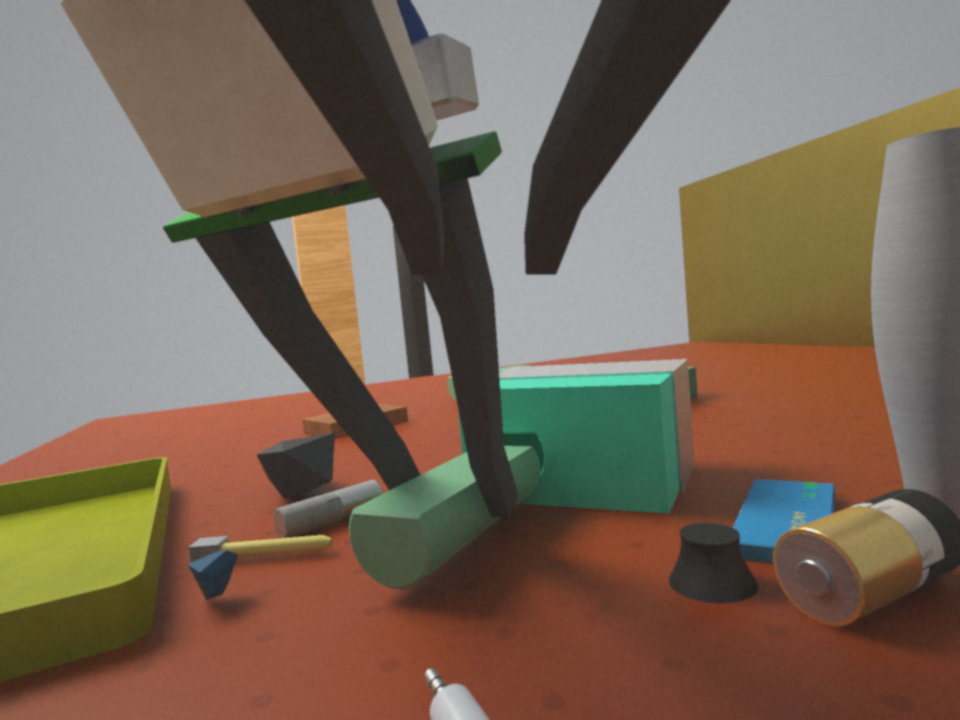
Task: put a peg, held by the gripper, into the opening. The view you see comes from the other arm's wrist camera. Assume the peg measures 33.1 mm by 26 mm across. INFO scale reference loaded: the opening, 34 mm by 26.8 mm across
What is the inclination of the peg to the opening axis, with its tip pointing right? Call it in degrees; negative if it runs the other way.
0
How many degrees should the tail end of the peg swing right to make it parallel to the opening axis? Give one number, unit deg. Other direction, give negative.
0
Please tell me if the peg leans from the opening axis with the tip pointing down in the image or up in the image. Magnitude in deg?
1° down
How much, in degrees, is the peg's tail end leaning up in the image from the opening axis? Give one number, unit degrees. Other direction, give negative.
1
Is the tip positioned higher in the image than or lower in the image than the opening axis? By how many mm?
4.7 mm lower
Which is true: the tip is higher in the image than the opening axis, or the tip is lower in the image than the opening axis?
lower
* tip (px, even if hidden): [508, 465]
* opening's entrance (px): [509, 454]
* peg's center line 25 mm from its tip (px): [484, 480]
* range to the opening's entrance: 28.2 cm
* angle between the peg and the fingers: 60°
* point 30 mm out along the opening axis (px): [480, 472]
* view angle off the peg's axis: 29°
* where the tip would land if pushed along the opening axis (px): [509, 464]
